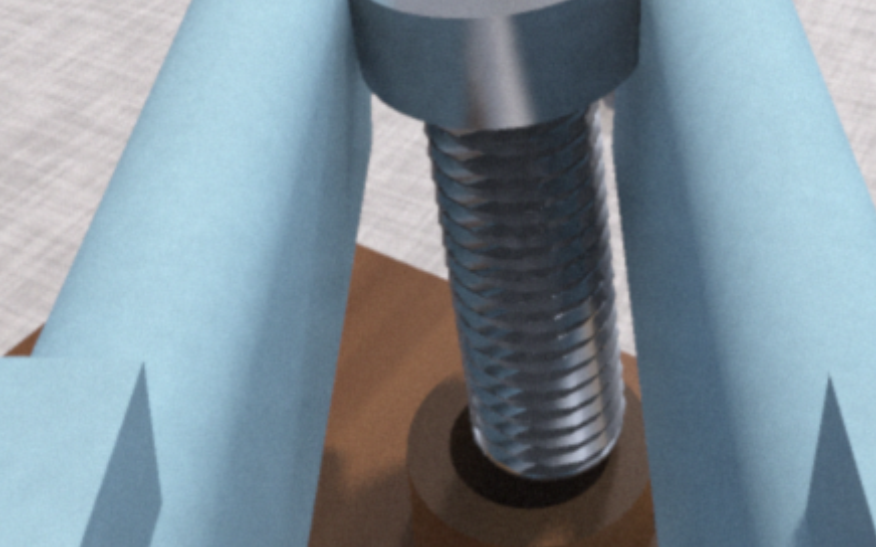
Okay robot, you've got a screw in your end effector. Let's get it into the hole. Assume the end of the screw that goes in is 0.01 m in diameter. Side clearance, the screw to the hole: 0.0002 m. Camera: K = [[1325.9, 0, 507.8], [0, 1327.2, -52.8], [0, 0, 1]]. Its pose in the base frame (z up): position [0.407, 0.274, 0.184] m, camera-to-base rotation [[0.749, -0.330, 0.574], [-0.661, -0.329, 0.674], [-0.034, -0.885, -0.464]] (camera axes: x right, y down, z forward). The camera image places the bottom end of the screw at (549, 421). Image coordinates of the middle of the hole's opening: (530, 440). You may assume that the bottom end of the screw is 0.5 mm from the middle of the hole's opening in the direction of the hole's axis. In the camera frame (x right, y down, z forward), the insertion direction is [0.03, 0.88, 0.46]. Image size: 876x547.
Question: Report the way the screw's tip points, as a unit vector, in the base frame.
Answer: [0.07, -0.02, -1.00]
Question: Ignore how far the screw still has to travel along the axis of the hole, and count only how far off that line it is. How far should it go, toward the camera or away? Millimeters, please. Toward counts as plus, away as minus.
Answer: +1.1 mm
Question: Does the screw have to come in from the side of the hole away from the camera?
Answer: Yes
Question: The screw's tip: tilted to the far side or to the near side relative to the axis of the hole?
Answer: far side
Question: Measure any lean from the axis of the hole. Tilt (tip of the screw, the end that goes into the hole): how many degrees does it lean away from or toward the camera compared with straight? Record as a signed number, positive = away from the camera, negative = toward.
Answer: 2°
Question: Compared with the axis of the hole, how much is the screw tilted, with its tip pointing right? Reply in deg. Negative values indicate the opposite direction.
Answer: 4
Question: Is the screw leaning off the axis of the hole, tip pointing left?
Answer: no
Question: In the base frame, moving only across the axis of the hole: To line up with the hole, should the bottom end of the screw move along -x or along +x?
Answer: -x
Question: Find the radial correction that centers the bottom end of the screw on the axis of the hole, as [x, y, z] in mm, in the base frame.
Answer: [-1.7, 0.0, 0.0]
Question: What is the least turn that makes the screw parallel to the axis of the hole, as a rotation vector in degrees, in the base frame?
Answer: [1, 4, 0]
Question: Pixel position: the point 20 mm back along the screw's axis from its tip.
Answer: (519, 178)
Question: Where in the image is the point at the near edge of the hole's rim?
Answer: (532, 509)
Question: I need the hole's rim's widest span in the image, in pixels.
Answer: 163 px
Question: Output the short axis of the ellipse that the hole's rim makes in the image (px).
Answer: 129 px
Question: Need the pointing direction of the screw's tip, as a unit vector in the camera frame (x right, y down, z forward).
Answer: [0.10, 0.87, 0.49]
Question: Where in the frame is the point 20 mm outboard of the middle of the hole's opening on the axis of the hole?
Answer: (521, 190)
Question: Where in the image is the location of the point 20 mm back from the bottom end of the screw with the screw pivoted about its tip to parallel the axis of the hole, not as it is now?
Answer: (542, 170)
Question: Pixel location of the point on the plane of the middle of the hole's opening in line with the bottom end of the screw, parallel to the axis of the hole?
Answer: (549, 426)
